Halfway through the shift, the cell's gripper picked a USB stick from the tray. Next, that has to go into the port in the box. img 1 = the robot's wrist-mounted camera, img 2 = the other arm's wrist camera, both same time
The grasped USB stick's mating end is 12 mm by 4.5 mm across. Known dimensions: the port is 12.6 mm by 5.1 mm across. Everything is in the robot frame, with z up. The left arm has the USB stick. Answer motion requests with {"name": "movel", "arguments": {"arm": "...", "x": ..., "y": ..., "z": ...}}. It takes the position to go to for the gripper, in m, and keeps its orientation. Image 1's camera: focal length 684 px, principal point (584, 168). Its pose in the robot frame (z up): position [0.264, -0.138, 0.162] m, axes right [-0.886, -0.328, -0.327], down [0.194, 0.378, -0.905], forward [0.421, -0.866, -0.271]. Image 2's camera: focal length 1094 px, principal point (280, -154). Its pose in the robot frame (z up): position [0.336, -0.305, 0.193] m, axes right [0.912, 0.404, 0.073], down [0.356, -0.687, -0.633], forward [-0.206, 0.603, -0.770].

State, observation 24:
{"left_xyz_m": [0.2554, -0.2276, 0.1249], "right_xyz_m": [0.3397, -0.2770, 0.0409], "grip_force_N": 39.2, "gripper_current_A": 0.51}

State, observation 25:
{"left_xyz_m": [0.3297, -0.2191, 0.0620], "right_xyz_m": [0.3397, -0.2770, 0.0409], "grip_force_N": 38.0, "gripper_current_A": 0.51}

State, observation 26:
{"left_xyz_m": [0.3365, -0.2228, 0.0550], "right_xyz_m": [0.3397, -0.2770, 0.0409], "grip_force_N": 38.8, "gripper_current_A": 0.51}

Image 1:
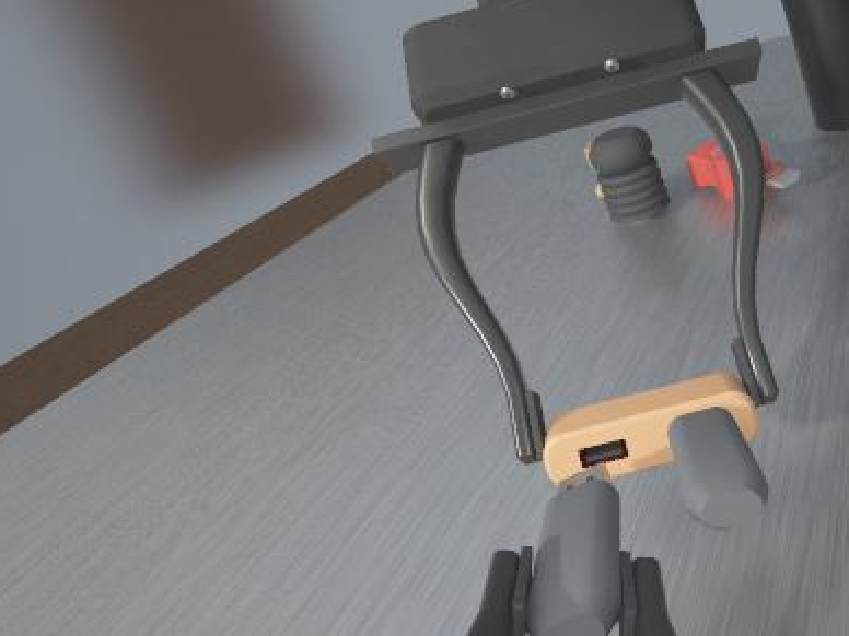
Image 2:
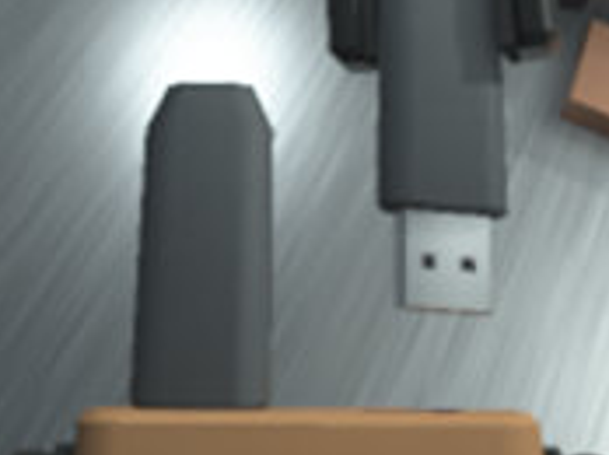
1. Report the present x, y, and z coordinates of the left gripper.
[0.3365, -0.2228, 0.0550]
